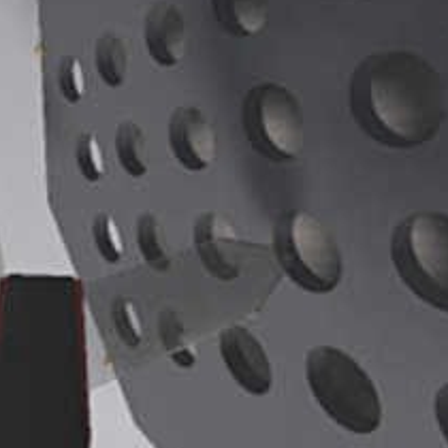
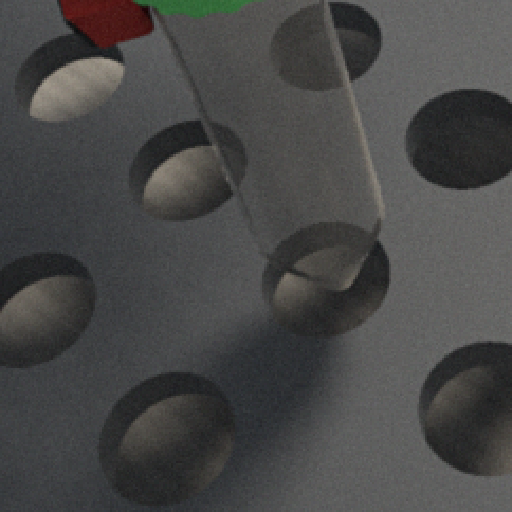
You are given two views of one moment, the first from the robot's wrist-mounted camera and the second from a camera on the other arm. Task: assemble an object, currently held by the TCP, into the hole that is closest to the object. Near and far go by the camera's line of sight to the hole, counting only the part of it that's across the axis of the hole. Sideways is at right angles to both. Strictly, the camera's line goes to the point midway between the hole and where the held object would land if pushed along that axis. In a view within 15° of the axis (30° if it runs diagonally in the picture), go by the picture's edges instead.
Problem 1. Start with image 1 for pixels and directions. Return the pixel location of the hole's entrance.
[305, 252]
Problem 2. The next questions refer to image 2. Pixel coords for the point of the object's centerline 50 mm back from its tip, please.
[259, 53]
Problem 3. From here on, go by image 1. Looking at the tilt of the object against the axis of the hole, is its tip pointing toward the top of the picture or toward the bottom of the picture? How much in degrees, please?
0°
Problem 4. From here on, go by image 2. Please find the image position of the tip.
[338, 276]
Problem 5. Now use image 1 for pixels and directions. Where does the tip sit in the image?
[283, 257]
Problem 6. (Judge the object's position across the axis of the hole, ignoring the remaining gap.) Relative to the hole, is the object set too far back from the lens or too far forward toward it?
Too far back from the lens, 3.2 mm.
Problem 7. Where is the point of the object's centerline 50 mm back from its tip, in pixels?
[100, 329]
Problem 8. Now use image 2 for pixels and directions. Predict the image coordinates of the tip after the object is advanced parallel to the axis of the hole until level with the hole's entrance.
[343, 289]
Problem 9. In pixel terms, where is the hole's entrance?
[325, 278]
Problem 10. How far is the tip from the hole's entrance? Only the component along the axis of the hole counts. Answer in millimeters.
3.8 mm
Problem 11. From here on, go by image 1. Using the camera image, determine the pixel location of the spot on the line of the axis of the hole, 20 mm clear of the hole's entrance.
[241, 278]
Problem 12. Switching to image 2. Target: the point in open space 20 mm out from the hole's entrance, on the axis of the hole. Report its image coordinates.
[298, 203]
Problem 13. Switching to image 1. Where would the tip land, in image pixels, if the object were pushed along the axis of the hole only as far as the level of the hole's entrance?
[294, 252]
